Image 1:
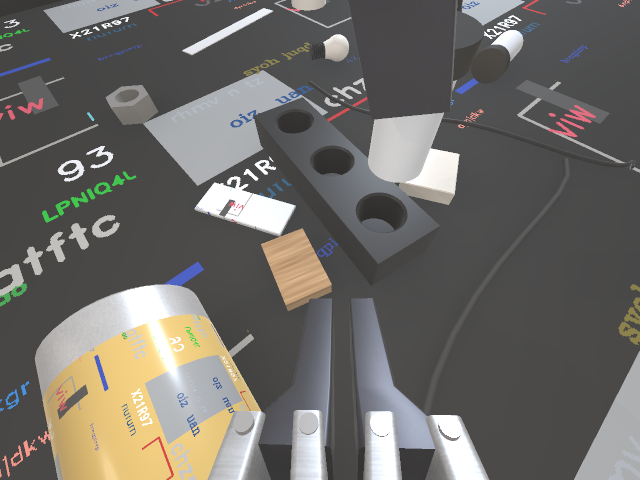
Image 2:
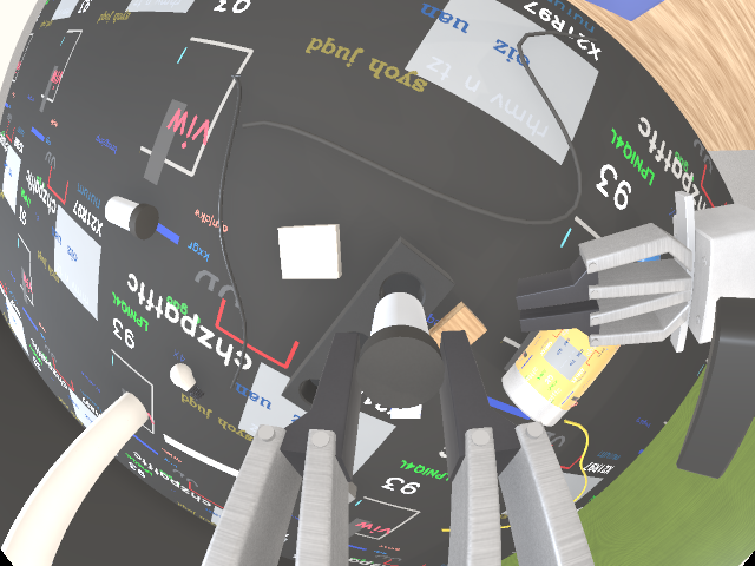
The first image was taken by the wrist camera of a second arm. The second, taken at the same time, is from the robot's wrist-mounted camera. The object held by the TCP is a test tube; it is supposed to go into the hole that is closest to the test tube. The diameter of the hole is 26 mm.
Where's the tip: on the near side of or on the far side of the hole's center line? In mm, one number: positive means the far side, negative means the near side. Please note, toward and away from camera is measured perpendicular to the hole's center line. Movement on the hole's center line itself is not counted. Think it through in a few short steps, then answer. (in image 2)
Image 2: tip at [399, 315], hole at [402, 294]
Image 1: tip at [394, 164], hole at [381, 211]
Let g be the gap along the axis, d the offset away from image 2's camera, and s the offset to the right in image 2
s ≈ -2.2 mm
In image 2 it looks 10.1 mm out along the axis: 0.32 g + 0.95 d + 0.02 s = 10.1
In image 1 it looks 22.4 mm out along the axis: 0.63 g - 0.02 d - 0.78 s = 22.4
Solving: g = 32.8 mm, d = -0.4 mm
So: -0.4

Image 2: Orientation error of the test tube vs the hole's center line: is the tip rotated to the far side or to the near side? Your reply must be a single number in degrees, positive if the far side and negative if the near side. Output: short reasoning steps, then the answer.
If it were straight, the test tube would be seen about 22° from end-on
It's seen about 22° from end-on
Its tail end leans 22 - 22 = 0°
So: 0
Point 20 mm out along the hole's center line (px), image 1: [387, 187]
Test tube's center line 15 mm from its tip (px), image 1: [401, 137]
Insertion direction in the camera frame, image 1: [0.02, 0.53, 0.85]
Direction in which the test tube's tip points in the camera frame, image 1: [0.02, 0.53, 0.85]
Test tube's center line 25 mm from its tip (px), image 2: [399, 337]
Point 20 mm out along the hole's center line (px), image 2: [403, 306]
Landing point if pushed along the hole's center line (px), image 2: [398, 294]
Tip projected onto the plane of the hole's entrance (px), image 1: [382, 208]
